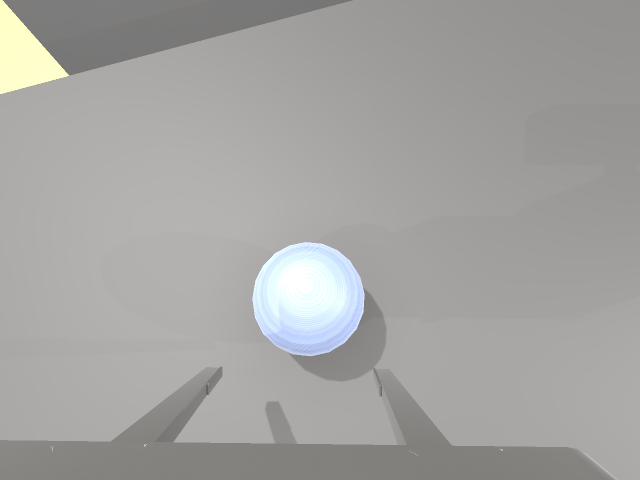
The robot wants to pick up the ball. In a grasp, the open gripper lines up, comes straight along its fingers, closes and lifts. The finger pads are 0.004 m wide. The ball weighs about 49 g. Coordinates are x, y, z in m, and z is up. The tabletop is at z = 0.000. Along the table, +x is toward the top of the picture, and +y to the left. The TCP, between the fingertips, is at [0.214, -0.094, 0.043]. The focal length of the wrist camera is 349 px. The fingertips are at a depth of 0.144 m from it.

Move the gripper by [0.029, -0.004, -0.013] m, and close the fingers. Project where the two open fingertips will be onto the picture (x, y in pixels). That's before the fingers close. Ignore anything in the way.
[244, 306] and [374, 307]

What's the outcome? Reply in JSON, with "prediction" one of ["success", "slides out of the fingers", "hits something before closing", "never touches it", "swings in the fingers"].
{"prediction": "success"}

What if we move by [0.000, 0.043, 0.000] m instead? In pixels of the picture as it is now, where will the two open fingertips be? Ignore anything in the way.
[119, 371] and [268, 372]

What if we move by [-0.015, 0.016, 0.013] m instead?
[164, 416] and [335, 418]

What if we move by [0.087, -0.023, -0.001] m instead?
[284, 184] and [409, 184]

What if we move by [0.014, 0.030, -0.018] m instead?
[173, 338] and [303, 339]
